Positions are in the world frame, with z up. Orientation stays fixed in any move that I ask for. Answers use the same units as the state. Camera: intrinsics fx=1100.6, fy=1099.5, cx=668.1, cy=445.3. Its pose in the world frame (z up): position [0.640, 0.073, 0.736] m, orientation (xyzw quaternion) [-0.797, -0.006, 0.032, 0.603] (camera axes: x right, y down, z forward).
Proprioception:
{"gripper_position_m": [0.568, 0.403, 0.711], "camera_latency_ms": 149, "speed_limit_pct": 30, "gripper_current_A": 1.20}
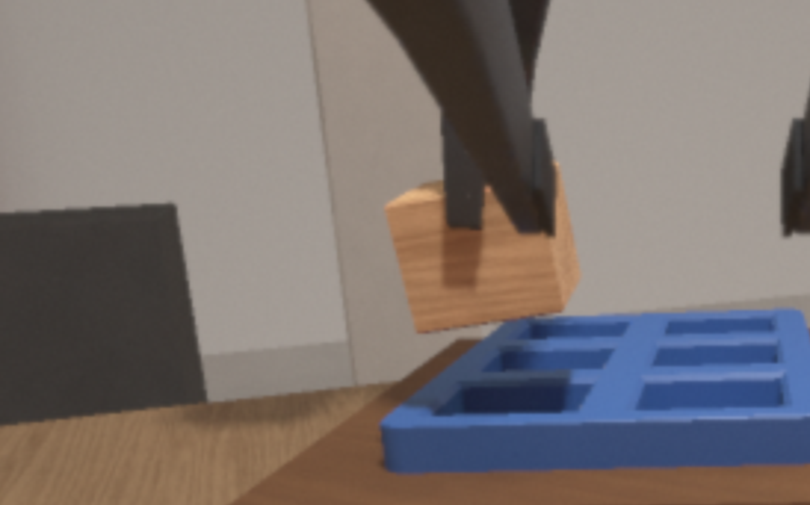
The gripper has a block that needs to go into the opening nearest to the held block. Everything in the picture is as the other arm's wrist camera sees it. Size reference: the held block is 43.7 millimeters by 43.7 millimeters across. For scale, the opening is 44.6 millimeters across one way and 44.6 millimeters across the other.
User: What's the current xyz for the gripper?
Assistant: [0.568, 0.403, 0.711]
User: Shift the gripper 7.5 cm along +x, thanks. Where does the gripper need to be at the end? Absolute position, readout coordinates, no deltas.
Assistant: [0.643, 0.403, 0.711]
